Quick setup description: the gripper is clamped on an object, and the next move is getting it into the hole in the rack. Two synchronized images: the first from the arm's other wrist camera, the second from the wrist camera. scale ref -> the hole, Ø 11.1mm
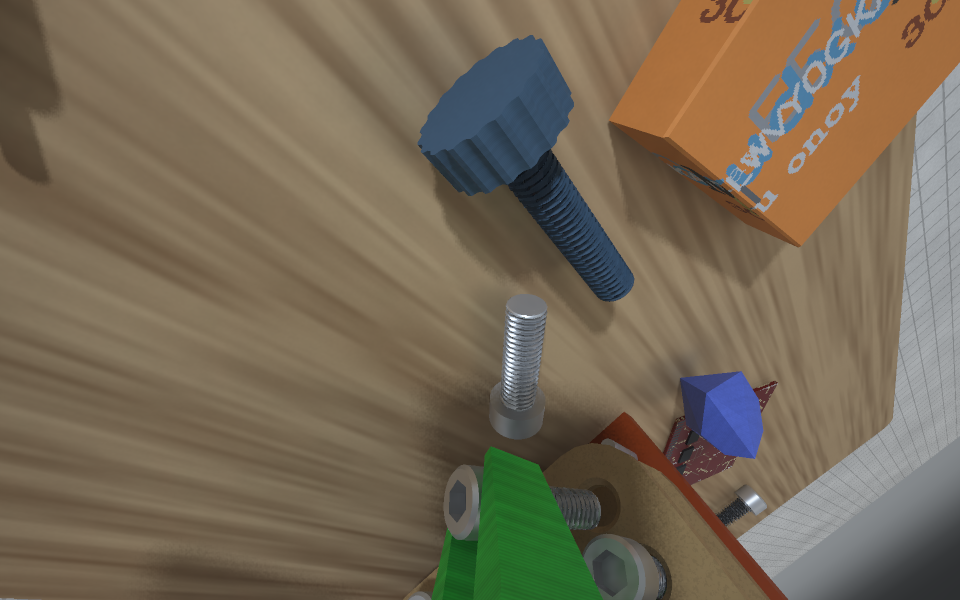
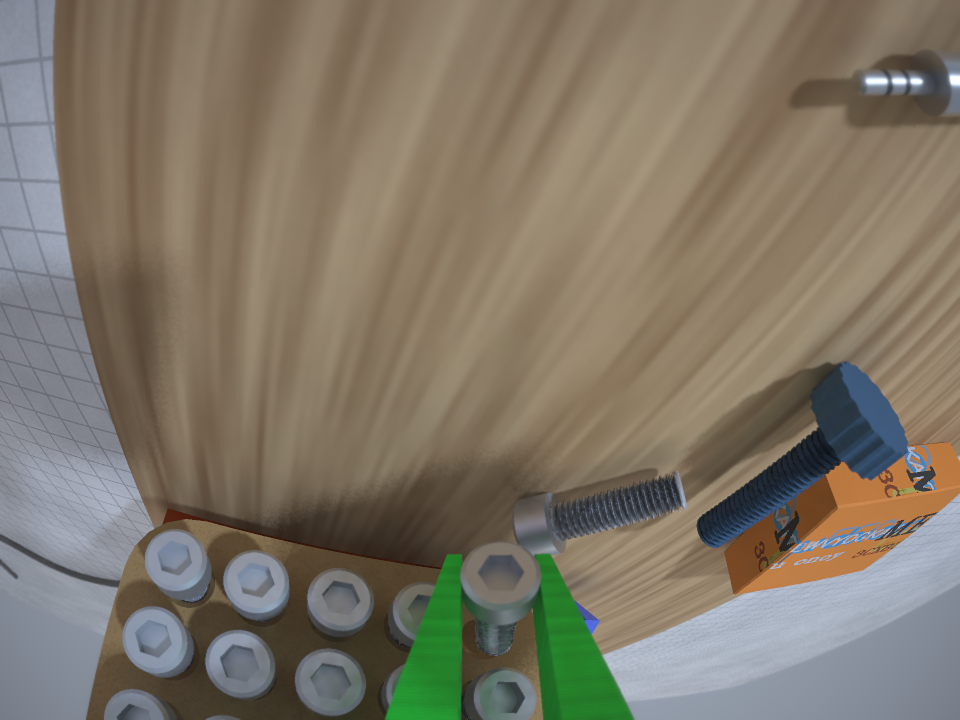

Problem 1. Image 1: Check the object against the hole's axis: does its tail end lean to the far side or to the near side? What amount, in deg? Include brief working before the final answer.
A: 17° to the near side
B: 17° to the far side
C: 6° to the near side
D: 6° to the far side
If it were straight, the object would be seen about 28° from end-on
It's seen about 45° from end-on
Its tail end leans 45 - 28 = 17° to the far side, so its tip points to the near side
Final answer: B
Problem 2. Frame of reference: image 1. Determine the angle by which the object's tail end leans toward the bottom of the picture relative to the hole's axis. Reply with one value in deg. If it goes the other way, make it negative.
9
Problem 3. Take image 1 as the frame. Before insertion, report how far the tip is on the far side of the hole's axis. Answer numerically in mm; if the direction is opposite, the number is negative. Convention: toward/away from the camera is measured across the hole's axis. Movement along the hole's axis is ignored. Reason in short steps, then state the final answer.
Image 1: tip at [588, 509], hole at [596, 504]
Image 2: tip at [494, 639], hole at [482, 634]
Let g be the gap along the axis, d the offset away from image 1's camera, and s the offset downward in image 1
s ≈ 2.0 mm
In image 1 it looks 1.8 mm out along the axis: 0.46 g + 0.89 d - 0.01 s = 1.8
In image 2 it looks 2.7 mm across the axis (down is positive): -1.0 d + 0.07 s = 2.7
Solving: g = 8.9 mm, d = -2.6 mm
Final answer: -2.6
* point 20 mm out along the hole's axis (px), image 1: [560, 492]
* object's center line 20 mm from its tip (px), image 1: [529, 505]
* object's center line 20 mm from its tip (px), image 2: [497, 611]
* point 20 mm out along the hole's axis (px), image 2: [508, 617]
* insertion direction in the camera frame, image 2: [-0.31, 0.66, 0.69]
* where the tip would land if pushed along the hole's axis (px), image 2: [483, 645]
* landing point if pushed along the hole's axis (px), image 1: [603, 514]
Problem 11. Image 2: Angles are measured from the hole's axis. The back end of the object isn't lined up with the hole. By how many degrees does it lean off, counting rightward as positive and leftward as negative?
-17°
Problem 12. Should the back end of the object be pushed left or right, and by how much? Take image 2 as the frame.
Right, 17°
